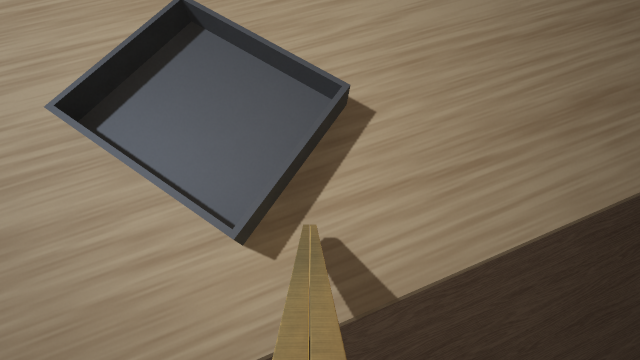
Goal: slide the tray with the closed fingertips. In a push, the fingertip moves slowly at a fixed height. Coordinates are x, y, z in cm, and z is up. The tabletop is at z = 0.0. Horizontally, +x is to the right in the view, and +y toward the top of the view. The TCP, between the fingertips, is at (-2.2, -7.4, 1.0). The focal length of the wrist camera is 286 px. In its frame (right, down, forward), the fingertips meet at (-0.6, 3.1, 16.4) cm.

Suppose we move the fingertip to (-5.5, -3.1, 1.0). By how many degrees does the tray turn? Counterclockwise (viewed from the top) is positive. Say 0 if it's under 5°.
0

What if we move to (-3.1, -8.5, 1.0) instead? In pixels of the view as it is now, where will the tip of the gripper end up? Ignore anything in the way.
(292, 251)

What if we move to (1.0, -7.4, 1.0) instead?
(364, 232)
